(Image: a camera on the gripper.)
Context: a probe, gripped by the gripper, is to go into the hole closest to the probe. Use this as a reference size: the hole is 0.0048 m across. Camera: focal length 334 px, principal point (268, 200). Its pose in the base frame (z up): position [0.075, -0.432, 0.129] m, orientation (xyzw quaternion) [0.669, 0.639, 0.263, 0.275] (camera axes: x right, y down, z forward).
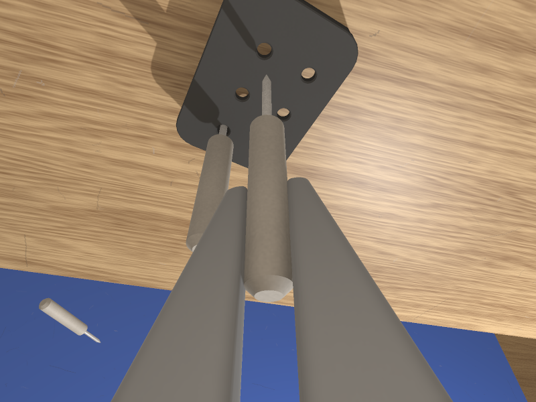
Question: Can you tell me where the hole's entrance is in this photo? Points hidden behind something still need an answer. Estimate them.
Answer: (264, 51)

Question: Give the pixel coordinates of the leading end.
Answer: (266, 75)

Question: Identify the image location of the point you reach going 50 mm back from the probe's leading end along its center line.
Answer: (267, 193)

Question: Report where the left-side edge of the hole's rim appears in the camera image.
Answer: (256, 50)

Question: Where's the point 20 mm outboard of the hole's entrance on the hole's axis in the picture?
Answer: (263, 78)

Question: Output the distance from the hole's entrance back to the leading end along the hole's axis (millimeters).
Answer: 5 mm

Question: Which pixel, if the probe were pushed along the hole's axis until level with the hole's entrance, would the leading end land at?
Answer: (266, 68)

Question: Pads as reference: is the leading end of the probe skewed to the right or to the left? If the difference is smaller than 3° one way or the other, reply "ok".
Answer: ok

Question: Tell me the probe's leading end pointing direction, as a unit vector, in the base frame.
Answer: [-0.12, 0.00, -0.99]

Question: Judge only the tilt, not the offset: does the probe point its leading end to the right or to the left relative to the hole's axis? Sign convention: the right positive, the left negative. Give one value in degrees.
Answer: -1

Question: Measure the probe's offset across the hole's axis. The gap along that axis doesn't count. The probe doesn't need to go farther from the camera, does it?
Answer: No, it doesn't.

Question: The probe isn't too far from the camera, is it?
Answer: Yes, it is.

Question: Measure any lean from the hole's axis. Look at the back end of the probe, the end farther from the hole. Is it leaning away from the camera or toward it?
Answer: Away

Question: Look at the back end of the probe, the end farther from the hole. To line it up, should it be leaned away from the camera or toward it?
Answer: Toward it

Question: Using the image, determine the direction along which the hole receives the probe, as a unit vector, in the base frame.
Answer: [0.00, 0.00, -1.00]

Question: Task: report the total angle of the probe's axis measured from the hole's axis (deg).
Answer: 7°
